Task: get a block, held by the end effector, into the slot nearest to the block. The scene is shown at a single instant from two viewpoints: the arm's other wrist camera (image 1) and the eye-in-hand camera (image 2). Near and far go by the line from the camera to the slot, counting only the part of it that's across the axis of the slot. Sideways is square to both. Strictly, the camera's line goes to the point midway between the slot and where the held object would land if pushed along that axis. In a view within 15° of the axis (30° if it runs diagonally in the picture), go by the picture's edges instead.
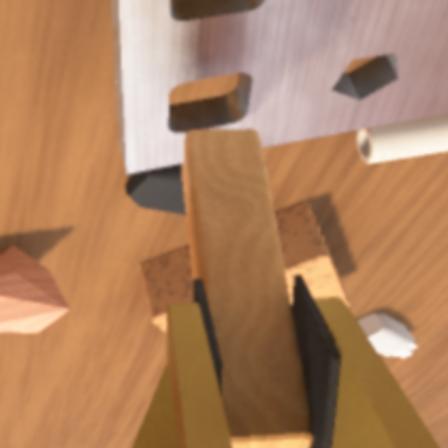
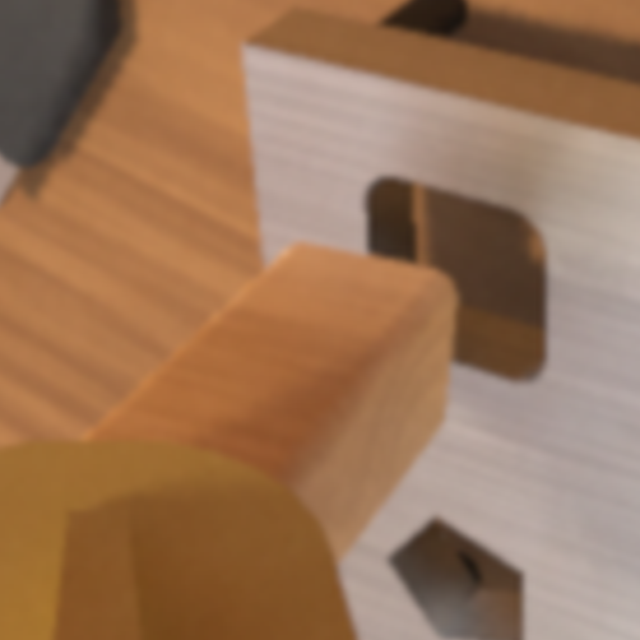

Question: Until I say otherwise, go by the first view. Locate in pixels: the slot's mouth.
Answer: x=209, y=104
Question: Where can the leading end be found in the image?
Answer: x=219, y=154
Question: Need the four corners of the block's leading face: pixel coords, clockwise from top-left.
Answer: x=187, y=130, x=256, y=128, x=250, y=176, x=184, y=178
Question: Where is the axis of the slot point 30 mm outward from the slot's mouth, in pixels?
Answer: x=253, y=236
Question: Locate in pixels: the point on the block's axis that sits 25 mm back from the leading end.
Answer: x=234, y=257
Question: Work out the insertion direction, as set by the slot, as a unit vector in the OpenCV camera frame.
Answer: [-0.21, -0.86, 0.47]
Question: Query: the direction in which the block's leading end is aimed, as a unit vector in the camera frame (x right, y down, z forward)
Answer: [-0.03, -0.77, 0.64]
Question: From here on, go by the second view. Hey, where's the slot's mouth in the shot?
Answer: x=455, y=280
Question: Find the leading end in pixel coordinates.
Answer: x=366, y=336
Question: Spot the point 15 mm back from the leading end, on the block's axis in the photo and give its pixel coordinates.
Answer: x=288, y=424
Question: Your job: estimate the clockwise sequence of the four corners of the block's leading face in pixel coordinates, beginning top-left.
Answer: x=292, y=242, x=453, y=277, x=439, y=429, x=285, y=391
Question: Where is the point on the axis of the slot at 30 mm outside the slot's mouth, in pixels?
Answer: x=237, y=493
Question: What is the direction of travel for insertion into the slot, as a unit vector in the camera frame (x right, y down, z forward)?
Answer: [0.63, -0.45, 0.63]
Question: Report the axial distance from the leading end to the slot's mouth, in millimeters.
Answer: 10.8
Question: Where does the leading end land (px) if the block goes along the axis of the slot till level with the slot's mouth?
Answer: x=438, y=267
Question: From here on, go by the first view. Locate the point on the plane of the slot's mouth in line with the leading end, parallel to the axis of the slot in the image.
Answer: x=205, y=109
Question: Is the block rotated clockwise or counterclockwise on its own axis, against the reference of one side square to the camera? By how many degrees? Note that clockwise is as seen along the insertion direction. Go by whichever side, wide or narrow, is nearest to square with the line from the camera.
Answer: 10° clockwise
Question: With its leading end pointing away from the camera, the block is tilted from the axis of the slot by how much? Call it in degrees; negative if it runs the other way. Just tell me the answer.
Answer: 14
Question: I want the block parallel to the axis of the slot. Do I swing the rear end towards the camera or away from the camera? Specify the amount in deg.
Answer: 14° away
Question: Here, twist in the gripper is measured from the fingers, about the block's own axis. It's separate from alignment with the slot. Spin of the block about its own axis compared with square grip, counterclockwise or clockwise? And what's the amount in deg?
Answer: 0°
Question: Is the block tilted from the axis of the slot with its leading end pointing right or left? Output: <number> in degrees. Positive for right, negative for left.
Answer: 7
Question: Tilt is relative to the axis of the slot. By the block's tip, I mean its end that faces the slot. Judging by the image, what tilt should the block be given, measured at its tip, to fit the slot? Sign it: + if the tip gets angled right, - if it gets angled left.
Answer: -7°
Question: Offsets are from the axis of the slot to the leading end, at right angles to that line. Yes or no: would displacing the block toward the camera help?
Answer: Yes
